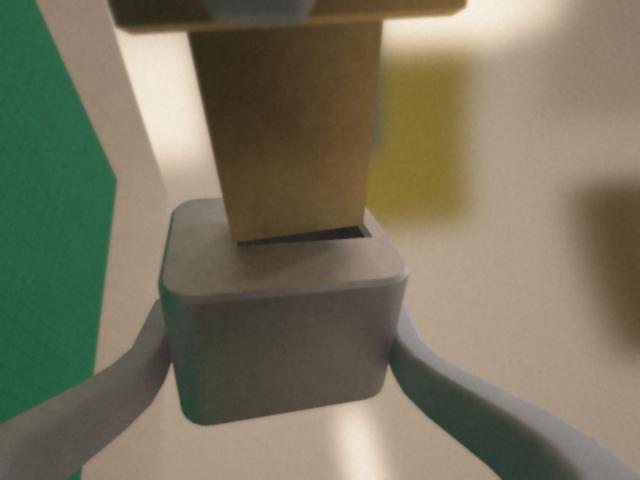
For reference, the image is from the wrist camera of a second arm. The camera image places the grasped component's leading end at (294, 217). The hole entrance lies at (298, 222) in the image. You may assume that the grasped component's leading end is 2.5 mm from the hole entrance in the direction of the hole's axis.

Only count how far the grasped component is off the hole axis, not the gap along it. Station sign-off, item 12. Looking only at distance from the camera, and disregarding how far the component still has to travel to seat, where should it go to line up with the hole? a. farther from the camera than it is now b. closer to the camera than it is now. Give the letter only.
a

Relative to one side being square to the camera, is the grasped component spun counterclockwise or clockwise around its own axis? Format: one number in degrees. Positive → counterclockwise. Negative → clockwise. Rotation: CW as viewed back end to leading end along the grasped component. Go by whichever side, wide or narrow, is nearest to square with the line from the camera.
+7

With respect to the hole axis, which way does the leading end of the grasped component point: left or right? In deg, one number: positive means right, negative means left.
+4

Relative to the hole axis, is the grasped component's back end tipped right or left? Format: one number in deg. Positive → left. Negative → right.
+4

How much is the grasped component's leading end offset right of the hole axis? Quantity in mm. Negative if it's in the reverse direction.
-1

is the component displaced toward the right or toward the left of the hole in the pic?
toward the left

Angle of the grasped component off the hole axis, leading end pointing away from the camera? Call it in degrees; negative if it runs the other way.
+12

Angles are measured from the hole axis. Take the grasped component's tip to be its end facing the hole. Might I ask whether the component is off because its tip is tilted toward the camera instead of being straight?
No
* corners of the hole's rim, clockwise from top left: (234, 211), (347, 206), (366, 235), (237, 243)
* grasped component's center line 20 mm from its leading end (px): (289, 128)
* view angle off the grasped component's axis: 50 deg
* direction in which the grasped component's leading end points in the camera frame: [0.00, 0.73, 0.68]
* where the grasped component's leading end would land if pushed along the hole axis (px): (294, 227)
